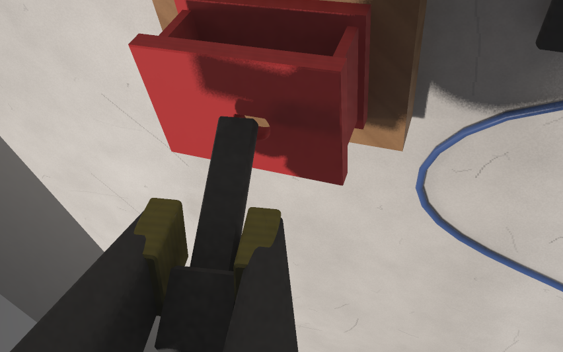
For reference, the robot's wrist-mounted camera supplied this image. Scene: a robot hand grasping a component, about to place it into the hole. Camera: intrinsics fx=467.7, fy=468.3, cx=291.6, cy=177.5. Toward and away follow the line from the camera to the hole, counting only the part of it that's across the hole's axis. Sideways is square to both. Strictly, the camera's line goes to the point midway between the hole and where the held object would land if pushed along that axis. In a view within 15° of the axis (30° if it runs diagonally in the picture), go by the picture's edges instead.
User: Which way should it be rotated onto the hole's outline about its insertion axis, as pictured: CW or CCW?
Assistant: CCW
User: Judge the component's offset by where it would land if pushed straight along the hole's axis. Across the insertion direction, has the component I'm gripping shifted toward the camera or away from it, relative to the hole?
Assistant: It has shifted toward the camera.
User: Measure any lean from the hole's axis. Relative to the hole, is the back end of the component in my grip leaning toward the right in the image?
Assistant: Yes
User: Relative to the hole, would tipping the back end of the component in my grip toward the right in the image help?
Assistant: No
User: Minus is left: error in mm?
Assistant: -3.3 mm
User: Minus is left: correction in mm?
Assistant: 3.3 mm
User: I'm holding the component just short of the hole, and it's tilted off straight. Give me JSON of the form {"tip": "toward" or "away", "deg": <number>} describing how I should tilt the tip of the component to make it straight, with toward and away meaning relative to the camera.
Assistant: {"tip": "away", "deg": 11}
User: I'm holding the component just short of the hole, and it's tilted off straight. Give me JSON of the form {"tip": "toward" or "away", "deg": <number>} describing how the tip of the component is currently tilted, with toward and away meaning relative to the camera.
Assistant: {"tip": "toward", "deg": 11}
